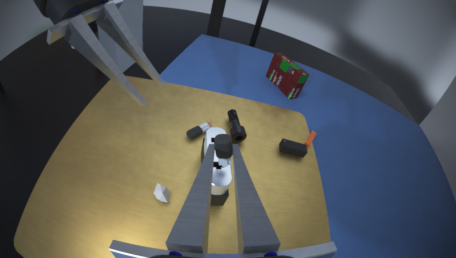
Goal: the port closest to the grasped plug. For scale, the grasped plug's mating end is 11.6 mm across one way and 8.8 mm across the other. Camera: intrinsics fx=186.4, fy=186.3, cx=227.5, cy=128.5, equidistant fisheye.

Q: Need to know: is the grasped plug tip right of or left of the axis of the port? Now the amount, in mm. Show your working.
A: Bottom at [225, 162], port at [218, 164]
Gap along the axis ≈ 10.7 mm
Pushed straight in, it lands at [223, 167]
Its miss has a component of 5.5 px right
Scale that way ≈ 0.97 px/mm
Offset = 5.5 / 0.97 = 5.7 mm
Answer: 5.7 mm right

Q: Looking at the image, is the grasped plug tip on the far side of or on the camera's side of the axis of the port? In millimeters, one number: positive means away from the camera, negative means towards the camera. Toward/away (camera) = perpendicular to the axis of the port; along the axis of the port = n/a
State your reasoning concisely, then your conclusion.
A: Bottom at [225, 162], port at [218, 164]
Gap along the axis ≈ 10.7 mm
Pushed straight in, it lands at [223, 167]
Its miss has a component of 1.7 px towards the camera
Scale that way ≈ 0.81 px/mm
Offset = 1.7 / 0.81 = 2.1 mm
Answer: -2.1

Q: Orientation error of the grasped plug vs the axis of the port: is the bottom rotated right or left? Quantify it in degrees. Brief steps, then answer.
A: Bottom at [225, 162]
30 mm back along its center line: [223, 143]
If it were straight, that would be at [231, 143]
The difference has a component of 8.3 px left
At about 1.17 px/mm, that's 8.3 / 1.17 = 7.1 mm
Its tail end leans asin(7.1 / 30) = 14° that way, so its bottom points right
Answer: 14 degrees right
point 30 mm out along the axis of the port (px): [223, 147]
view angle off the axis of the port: 33 degrees
